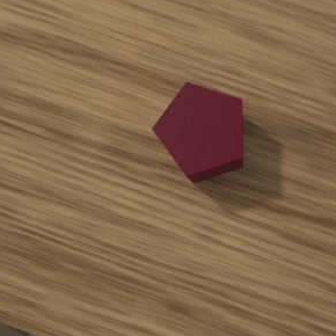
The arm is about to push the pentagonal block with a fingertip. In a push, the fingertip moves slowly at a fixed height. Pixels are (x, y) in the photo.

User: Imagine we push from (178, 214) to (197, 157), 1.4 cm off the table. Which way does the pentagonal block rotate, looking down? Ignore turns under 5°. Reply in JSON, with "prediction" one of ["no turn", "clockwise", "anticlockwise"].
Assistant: {"prediction": "no turn"}
